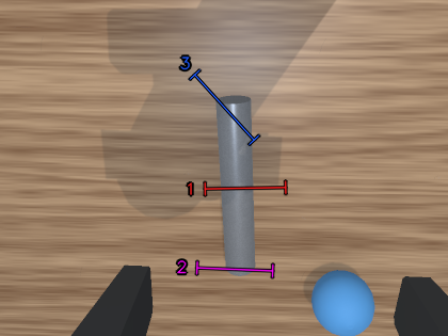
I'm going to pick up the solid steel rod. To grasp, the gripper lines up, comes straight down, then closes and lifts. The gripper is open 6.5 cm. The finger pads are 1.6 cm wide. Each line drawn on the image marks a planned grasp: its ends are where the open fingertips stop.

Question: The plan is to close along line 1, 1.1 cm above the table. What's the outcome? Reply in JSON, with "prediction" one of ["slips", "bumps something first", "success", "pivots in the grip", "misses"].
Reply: {"prediction": "success"}
